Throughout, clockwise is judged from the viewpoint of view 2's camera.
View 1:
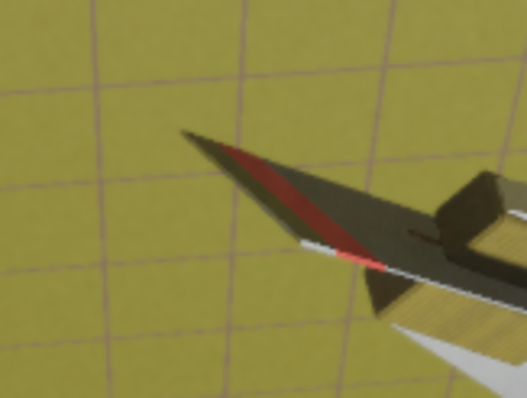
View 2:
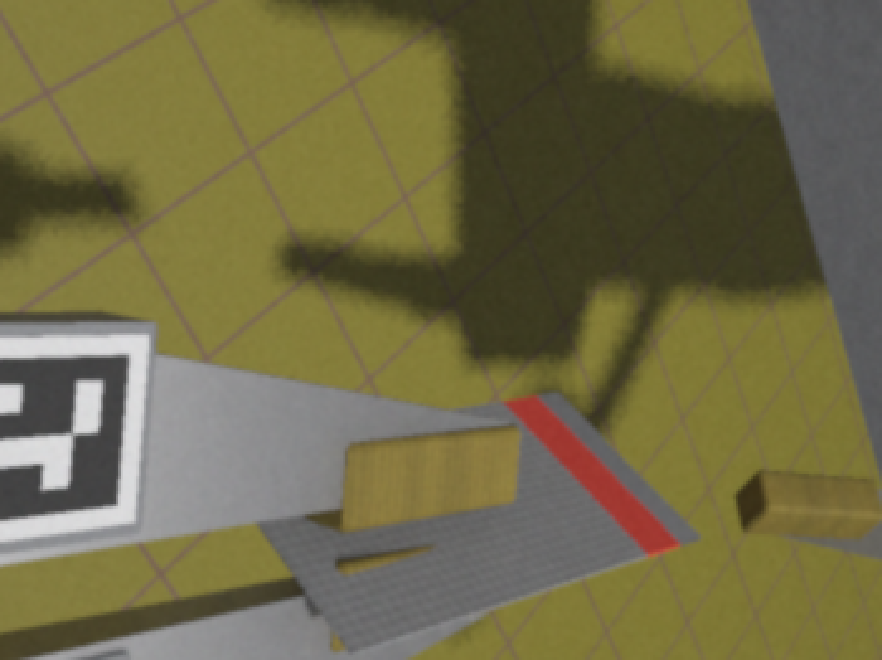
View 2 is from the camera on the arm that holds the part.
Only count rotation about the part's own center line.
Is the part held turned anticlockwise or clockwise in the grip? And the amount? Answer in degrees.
30° clockwise
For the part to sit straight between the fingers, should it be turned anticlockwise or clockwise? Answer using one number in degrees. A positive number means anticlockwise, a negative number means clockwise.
30
